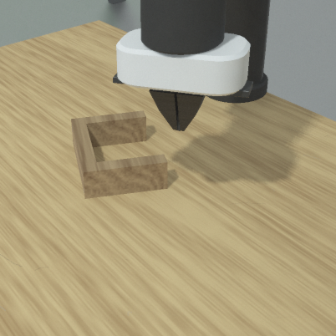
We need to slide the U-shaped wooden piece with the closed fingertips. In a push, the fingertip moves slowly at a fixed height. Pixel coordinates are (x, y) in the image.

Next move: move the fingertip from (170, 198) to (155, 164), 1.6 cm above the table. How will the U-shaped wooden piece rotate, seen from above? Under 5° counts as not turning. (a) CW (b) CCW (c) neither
b
